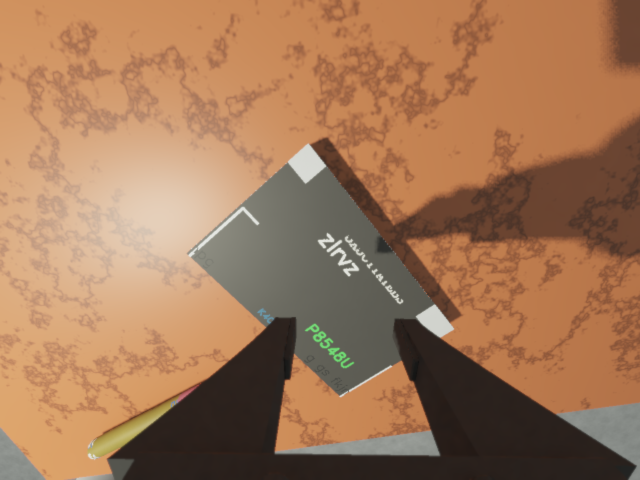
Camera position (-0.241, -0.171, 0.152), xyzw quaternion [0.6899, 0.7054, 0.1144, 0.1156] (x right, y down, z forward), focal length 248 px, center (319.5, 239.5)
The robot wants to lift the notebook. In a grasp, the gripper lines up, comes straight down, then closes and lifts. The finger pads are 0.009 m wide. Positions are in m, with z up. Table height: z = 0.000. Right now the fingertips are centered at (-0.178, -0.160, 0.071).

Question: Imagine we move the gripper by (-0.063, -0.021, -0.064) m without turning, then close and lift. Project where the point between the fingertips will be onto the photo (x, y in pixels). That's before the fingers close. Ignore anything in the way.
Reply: (302, 156)

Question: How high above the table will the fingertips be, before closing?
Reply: 0.006 m

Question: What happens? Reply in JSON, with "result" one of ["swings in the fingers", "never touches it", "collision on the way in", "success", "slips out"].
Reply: {"result": "slips out"}

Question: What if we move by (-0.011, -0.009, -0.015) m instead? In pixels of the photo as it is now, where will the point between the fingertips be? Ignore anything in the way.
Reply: (323, 282)

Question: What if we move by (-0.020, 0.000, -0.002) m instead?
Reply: (347, 277)
